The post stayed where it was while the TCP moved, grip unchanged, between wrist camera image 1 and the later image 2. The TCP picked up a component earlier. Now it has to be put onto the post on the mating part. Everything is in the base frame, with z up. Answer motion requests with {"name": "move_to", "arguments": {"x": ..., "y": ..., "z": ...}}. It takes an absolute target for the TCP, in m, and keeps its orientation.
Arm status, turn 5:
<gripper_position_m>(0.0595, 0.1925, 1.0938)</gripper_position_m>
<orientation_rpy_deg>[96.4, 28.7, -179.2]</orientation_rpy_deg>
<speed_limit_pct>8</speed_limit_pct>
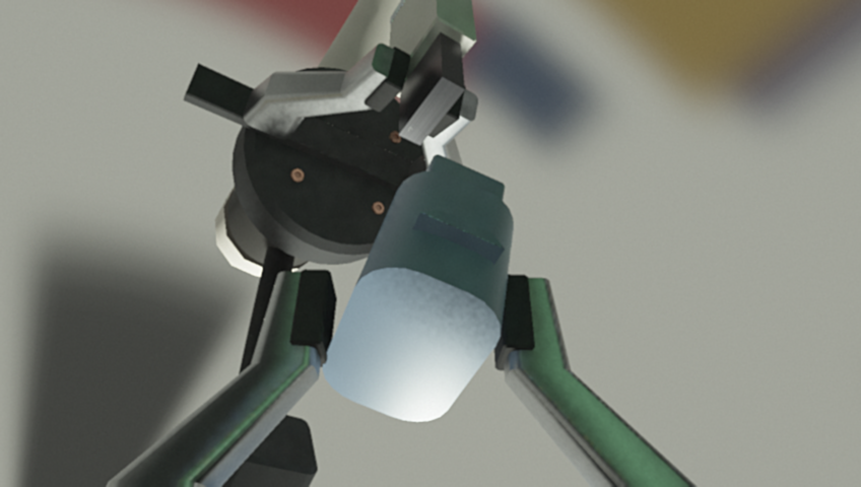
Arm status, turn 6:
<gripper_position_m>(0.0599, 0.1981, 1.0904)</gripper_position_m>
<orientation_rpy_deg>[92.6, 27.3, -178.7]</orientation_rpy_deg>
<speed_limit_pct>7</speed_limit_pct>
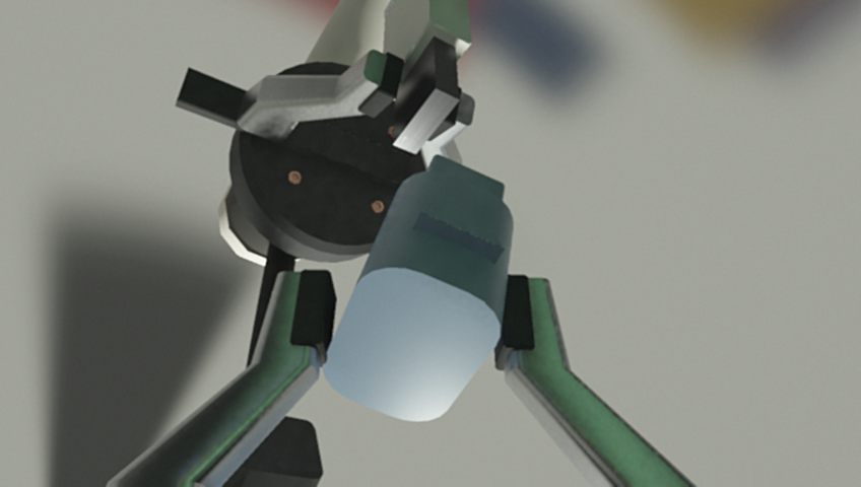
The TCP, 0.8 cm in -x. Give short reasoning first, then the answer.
Now at (0.0599, 0.1981, 1.0904)
Move by (-0.0080, 0.0000, 0.0000)
x: 0.0599 - 0.0080 = 0.0519
y: 0.1981 + 0.0000 = 0.1981
z: 1.0904 + 0.0000 = 1.0904
Final answer: {"name": "move_to", "arguments": {"x": 0.0519, "y": 0.1981, "z": 1.0904}}
